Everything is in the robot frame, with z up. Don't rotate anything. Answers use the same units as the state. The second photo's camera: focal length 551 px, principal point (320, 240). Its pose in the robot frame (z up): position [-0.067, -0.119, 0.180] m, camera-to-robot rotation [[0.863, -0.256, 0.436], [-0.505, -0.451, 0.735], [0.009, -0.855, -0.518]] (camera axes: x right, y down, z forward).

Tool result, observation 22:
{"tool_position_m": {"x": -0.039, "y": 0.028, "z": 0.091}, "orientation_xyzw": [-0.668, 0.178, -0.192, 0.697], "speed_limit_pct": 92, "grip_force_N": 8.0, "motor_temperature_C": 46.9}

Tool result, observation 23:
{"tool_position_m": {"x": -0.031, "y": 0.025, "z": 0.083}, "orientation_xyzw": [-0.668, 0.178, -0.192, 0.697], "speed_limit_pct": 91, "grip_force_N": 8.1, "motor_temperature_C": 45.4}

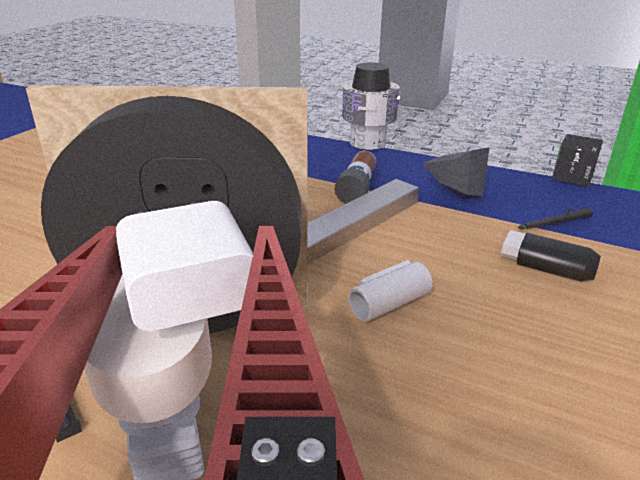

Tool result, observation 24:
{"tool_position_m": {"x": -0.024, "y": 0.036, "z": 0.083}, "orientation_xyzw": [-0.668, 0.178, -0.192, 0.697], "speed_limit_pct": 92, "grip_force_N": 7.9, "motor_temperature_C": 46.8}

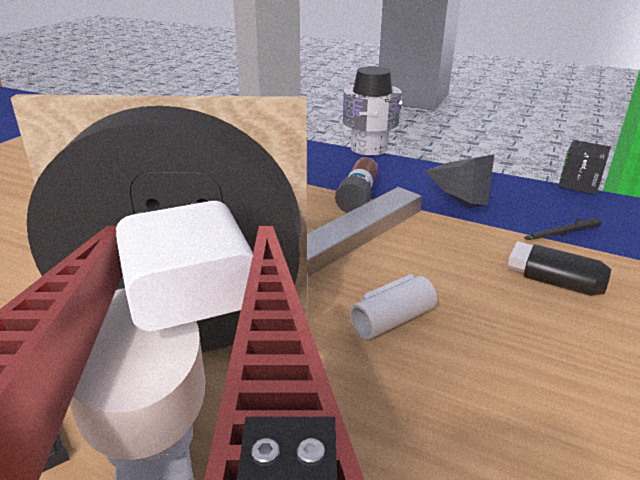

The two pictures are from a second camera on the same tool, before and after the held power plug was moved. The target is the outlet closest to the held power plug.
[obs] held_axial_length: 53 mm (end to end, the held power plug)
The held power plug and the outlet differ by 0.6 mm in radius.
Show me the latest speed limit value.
92%
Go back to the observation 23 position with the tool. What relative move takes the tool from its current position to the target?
{"x": -0.007, "y": -0.011, "z": 0.000}
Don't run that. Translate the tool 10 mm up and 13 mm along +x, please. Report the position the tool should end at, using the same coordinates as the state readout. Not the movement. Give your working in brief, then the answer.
Now at {"x": -0.024, "y": 0.036, "z": 0.083}
Move by {"x": 0.013, "y": 0.000, "z": 0.010}
x: -0.024 + 0.013 = -0.011
y: 0.036 + 0.000 = 0.036
z: 0.083 + 0.010 = 0.093
Answer: {"x": -0.011, "y": 0.036, "z": 0.093}
